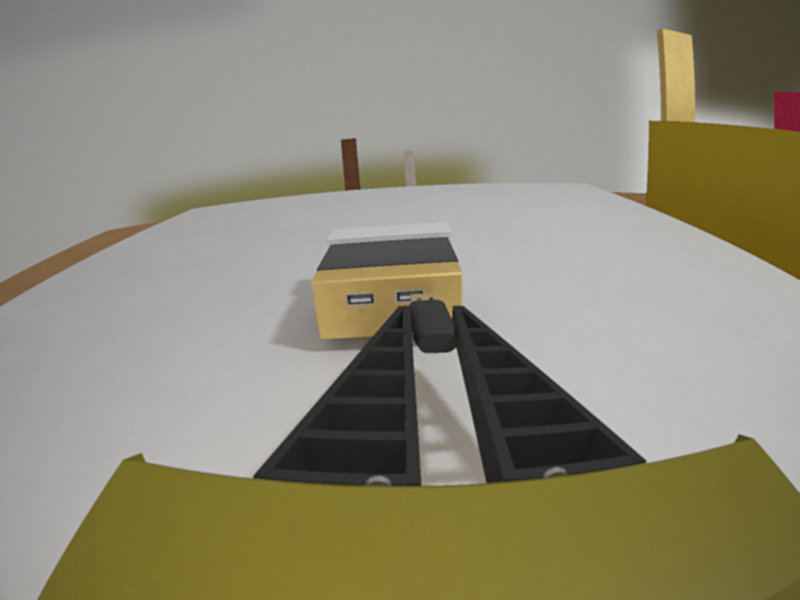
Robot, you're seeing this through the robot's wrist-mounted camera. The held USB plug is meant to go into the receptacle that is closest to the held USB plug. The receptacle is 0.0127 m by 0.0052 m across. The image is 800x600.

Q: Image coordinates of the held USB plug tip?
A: (423, 298)
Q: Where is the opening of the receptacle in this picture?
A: (409, 296)
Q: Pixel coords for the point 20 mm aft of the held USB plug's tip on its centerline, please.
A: (429, 317)
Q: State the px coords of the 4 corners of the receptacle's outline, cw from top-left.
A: (396, 291), (423, 290), (423, 300), (396, 302)
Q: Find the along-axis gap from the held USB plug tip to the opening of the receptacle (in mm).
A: 6.9
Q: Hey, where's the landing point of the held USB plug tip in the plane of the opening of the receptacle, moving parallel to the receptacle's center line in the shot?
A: (422, 292)
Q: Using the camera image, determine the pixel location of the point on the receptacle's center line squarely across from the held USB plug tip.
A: (410, 302)
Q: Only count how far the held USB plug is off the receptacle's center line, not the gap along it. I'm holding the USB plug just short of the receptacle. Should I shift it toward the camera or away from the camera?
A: I should shift it away from the camera.
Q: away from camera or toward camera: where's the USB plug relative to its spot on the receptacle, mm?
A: toward camera, 1.1 mm
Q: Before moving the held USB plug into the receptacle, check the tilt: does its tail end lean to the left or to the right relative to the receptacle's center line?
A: Right
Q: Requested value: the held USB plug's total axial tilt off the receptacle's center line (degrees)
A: 4
